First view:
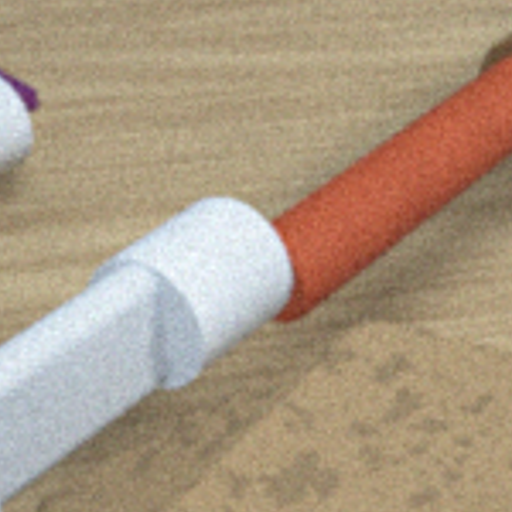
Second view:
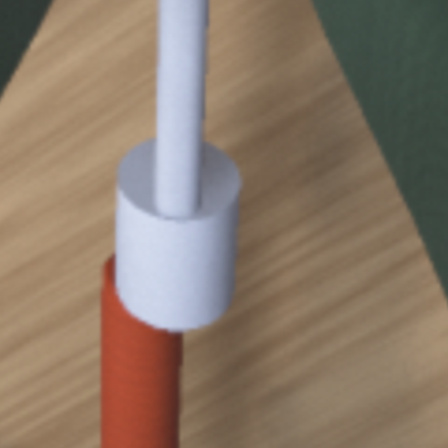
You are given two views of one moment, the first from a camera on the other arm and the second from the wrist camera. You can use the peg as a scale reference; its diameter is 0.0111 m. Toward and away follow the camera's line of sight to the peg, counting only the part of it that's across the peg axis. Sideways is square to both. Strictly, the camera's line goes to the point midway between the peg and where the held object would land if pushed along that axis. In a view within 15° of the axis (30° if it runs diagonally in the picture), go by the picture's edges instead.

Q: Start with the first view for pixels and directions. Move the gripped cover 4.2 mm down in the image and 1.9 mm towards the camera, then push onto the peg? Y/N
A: Yes. It's already straight, so go ahead.
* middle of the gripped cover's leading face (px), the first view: (235, 259)
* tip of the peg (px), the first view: (268, 282)
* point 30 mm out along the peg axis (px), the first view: (102, 406)
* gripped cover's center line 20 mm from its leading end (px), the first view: (126, 337)
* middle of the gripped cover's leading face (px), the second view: (175, 283)
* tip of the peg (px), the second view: (143, 270)
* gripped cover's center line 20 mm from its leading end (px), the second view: (179, 156)
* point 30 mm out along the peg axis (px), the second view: (147, 78)
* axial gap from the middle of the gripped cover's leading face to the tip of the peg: 0.1 mm
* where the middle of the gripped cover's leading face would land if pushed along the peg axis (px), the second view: (174, 284)
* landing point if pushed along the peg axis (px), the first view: (236, 259)
